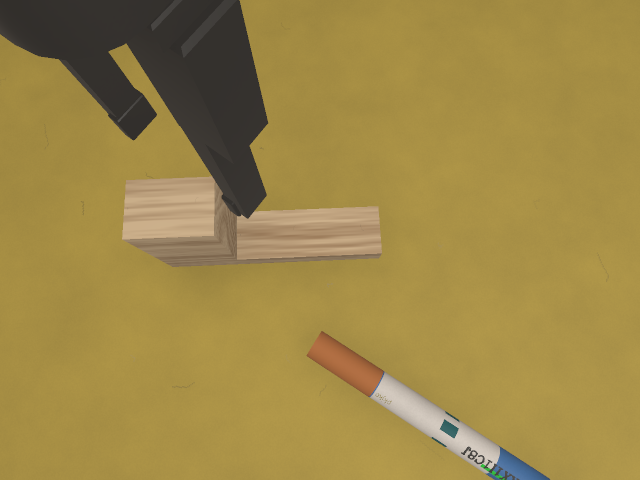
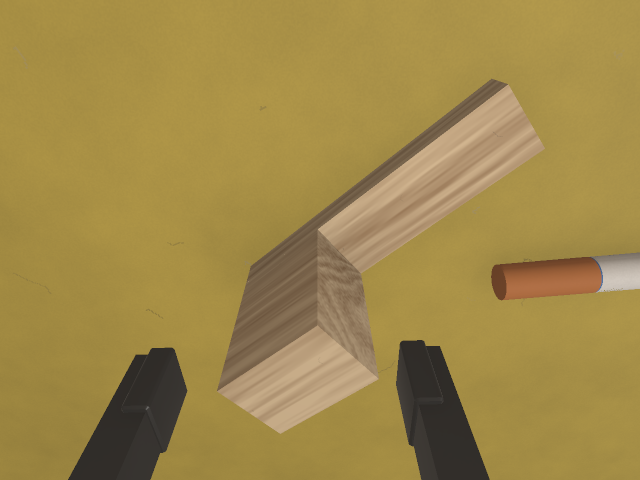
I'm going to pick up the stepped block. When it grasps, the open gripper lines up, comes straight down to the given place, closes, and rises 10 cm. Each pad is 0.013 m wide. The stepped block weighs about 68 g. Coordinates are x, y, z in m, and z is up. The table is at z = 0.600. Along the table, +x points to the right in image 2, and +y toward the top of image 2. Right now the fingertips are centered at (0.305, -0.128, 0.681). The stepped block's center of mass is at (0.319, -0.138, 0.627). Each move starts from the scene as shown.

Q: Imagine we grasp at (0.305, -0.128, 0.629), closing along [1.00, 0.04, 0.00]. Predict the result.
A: It slips out as the fingers close.

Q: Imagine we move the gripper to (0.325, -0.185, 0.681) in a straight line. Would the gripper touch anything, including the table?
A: No

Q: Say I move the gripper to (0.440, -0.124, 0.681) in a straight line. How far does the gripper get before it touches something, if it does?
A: All the way

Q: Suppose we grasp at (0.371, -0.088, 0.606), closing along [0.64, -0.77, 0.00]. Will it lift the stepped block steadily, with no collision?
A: Yes.

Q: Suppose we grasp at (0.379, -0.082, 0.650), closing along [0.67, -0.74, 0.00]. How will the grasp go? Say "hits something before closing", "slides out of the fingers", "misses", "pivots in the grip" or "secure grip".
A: misses

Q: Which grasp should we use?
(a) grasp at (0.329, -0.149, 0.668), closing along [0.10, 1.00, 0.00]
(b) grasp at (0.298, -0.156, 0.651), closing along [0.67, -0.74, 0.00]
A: (b)

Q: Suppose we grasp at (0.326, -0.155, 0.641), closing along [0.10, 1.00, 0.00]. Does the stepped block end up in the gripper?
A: No.

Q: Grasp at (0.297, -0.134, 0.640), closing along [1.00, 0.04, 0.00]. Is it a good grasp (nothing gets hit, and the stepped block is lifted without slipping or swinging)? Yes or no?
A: No

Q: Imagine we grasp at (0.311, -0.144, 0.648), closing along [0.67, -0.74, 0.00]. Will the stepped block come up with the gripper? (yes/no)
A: yes

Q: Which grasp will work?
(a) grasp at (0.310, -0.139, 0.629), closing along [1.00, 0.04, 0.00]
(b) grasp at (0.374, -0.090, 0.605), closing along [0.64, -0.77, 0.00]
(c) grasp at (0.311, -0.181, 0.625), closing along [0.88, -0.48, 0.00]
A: (b)
